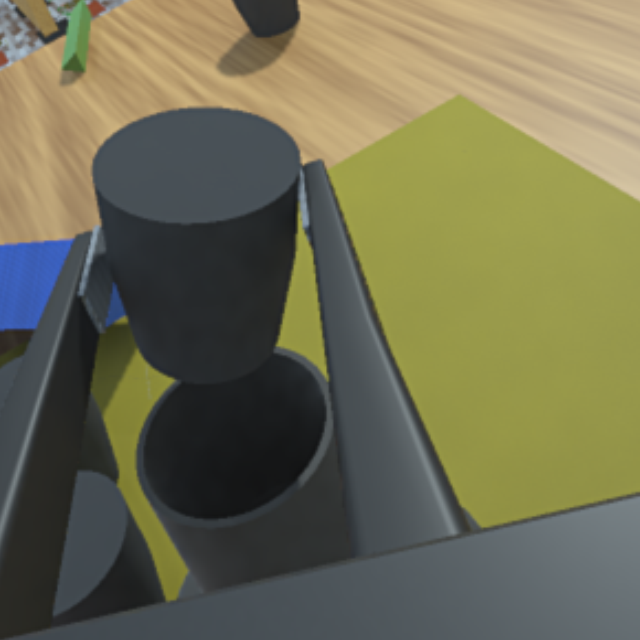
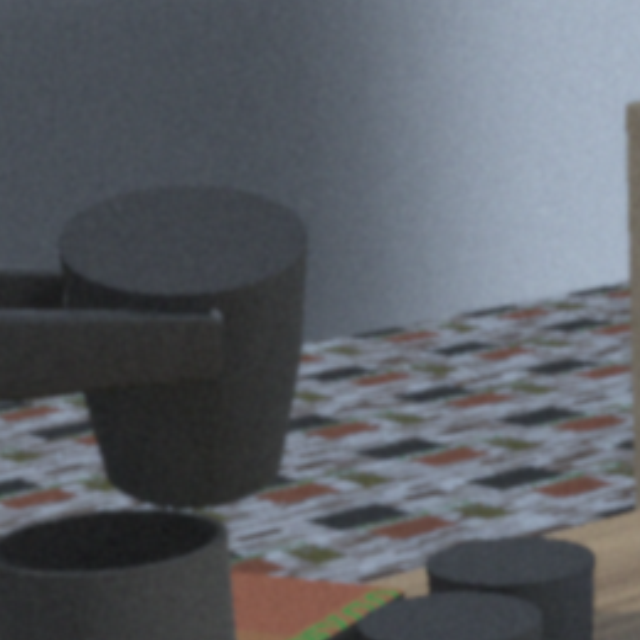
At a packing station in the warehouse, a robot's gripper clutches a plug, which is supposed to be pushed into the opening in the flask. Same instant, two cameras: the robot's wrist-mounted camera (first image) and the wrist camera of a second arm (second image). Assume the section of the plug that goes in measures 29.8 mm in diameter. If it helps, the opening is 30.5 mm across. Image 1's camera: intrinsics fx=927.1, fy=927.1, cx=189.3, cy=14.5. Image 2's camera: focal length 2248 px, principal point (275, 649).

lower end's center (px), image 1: (207, 327)
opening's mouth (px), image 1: (232, 428)
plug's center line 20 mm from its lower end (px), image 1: (200, 229)
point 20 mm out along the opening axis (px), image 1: (186, 336)
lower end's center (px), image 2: (192, 462)
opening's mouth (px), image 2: (106, 540)
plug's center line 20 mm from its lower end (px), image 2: (187, 329)
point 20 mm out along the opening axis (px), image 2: (91, 394)
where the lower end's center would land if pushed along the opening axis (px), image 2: (198, 528)
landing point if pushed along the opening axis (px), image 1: (226, 367)

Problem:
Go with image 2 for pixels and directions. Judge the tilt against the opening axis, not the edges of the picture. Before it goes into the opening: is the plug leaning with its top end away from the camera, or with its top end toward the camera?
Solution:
toward

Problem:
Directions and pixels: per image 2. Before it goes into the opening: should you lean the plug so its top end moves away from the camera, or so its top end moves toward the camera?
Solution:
away

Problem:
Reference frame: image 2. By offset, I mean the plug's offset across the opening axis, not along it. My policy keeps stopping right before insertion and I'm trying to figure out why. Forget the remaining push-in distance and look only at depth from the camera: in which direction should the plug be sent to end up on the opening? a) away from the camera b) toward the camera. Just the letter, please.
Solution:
b

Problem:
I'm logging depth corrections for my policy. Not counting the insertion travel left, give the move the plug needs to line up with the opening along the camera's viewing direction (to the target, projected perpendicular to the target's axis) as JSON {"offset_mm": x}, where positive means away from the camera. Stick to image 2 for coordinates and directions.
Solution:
{"offset_mm": -2}

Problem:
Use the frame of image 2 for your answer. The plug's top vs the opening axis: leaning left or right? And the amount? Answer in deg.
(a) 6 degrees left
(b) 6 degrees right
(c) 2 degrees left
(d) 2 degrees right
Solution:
d

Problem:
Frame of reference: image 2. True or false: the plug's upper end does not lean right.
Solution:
false
